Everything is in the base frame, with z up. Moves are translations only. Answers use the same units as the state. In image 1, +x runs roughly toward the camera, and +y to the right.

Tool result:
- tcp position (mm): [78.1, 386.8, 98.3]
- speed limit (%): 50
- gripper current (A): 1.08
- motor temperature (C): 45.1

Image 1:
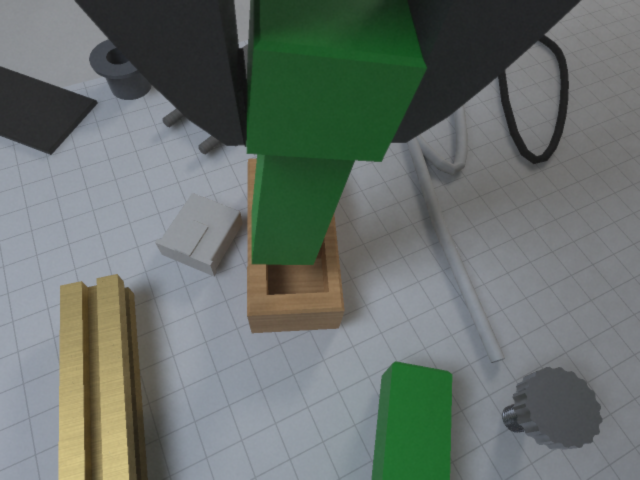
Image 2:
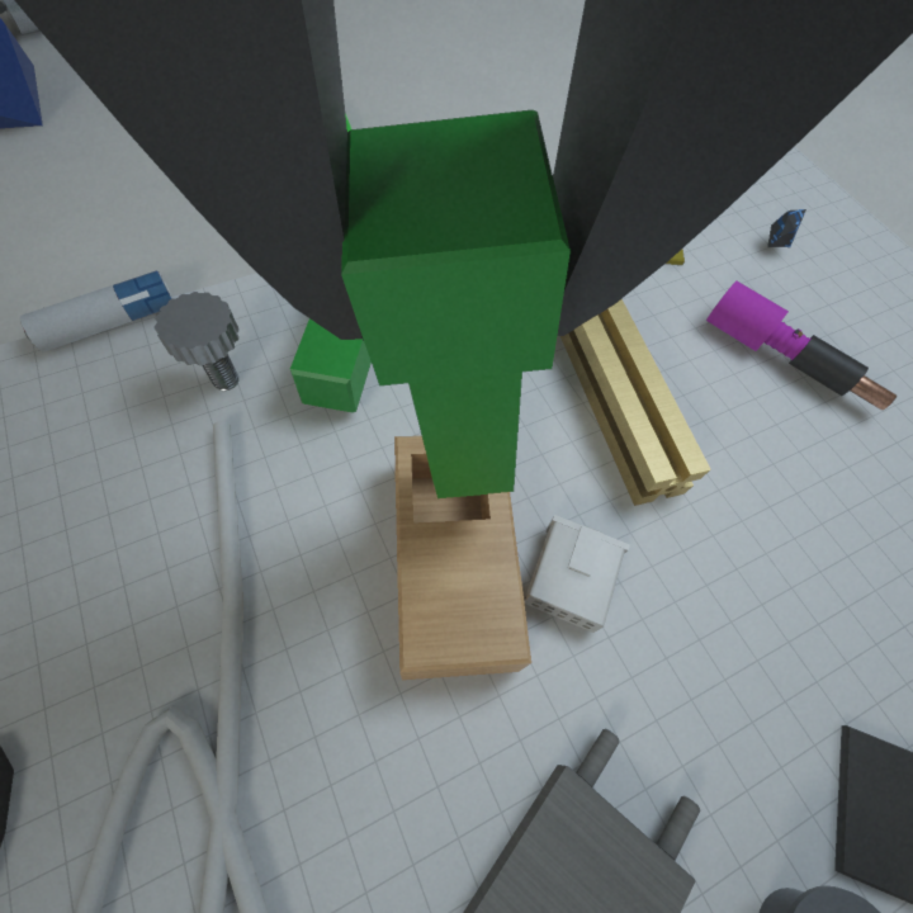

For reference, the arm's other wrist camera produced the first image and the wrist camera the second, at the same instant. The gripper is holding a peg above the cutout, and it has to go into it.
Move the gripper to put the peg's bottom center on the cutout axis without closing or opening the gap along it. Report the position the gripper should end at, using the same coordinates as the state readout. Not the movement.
[79.6, 392.1, 98.3]
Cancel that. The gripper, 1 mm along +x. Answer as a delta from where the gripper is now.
[1.0, 0.0, 0.0]
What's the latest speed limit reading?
50%
